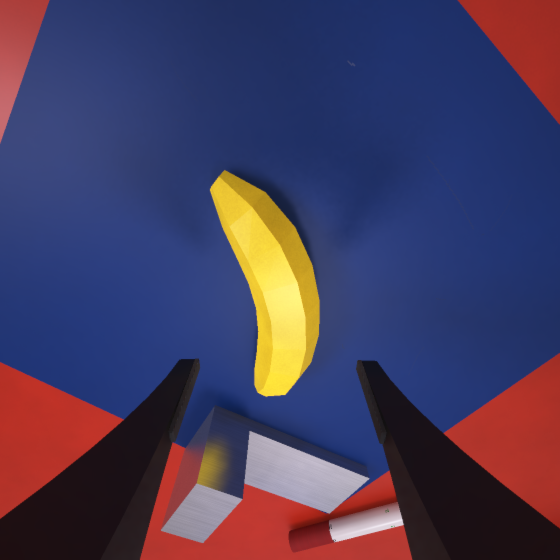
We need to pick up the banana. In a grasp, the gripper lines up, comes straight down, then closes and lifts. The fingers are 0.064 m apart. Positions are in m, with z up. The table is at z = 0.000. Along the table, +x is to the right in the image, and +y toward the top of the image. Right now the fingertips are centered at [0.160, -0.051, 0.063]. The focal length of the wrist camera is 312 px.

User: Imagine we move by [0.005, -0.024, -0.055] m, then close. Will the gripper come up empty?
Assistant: No.

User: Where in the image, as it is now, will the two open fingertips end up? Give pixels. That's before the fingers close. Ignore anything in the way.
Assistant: [234, 331] and [340, 332]

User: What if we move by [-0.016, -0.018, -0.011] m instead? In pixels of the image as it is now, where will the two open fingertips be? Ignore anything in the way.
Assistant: [176, 377] and [313, 378]

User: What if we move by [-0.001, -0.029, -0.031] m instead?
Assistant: [216, 365] and [335, 366]

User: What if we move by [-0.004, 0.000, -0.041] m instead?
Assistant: [210, 310] and [331, 311]

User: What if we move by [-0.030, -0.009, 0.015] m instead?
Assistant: [112, 407] and [282, 409]

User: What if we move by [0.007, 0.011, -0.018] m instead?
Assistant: [223, 316] and [366, 318]

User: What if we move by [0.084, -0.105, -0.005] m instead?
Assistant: [371, 502] and [483, 503]

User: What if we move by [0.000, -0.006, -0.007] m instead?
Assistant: [204, 363] and [351, 364]
